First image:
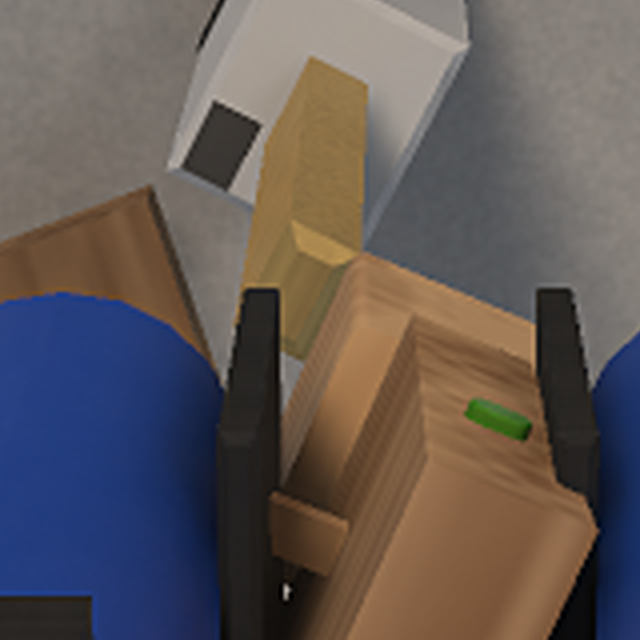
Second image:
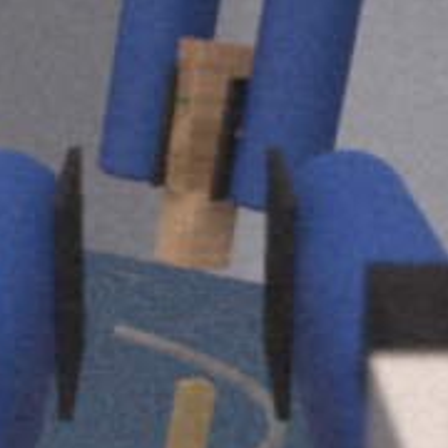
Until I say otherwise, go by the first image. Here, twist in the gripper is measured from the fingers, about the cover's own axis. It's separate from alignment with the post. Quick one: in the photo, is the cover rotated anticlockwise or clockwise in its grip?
It's rotated clockwise in its grip.
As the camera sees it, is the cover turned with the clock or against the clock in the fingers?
with
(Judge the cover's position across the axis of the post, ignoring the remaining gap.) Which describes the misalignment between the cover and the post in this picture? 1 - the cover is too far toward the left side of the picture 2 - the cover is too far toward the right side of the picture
2
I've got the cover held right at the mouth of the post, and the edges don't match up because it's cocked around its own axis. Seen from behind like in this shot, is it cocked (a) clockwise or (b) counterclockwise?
b
